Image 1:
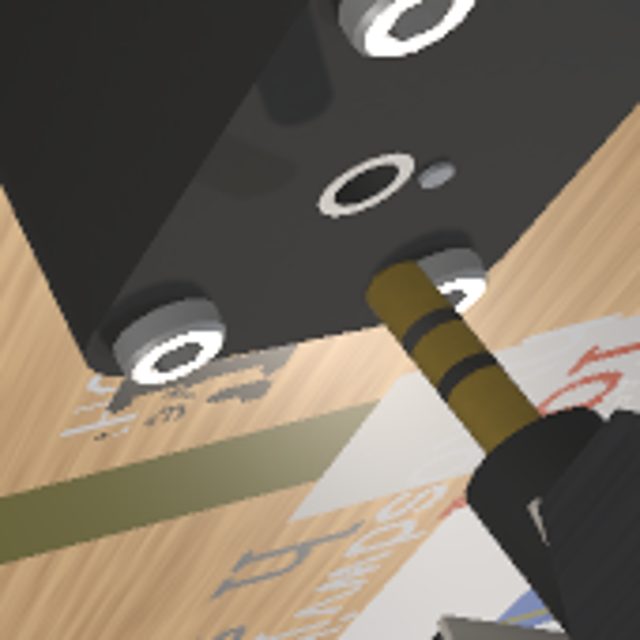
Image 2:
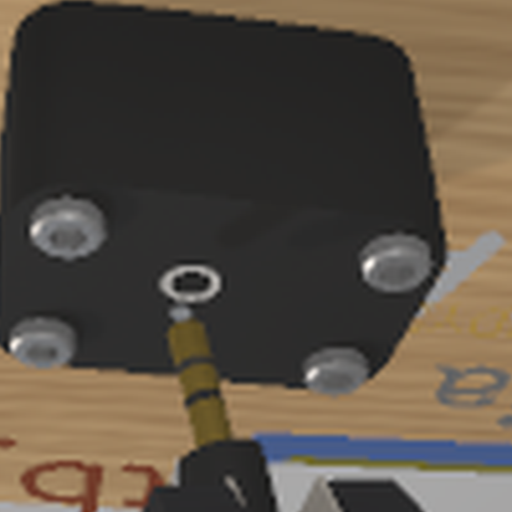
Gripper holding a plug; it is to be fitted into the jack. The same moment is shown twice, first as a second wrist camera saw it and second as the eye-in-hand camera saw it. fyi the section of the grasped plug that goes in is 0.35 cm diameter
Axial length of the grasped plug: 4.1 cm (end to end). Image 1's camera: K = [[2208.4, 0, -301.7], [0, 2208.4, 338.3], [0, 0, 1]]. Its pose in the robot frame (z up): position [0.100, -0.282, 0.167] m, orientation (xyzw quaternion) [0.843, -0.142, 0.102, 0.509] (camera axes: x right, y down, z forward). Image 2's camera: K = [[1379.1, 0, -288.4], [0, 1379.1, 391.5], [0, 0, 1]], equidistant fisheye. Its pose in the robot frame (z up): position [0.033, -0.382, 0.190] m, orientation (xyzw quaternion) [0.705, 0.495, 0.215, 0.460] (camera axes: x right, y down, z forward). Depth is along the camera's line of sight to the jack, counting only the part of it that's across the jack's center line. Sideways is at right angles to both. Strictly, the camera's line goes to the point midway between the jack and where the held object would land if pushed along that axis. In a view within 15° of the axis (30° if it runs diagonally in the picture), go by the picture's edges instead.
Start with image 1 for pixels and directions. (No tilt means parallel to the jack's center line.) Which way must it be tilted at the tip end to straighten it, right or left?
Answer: right
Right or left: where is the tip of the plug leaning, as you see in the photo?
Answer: left
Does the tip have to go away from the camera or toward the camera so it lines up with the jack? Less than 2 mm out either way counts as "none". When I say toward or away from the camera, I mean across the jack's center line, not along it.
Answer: none
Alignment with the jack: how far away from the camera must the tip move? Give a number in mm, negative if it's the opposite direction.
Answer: -0.2
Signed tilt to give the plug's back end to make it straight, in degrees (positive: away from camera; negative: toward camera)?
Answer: +9°
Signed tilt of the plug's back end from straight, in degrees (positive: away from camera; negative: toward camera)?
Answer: -9°
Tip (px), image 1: [388, 278]
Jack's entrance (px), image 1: [366, 184]
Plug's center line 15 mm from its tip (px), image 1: [545, 474]
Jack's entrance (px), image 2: [191, 283]
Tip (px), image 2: [184, 326]
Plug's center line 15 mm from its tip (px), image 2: [222, 470]
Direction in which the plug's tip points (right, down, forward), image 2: [-0.06, -0.86, 0.51]
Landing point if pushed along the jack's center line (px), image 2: [182, 276]
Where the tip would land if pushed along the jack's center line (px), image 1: [343, 198]
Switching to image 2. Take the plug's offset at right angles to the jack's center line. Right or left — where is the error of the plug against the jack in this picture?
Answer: Left
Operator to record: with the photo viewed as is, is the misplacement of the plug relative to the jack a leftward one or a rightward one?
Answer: Leftward
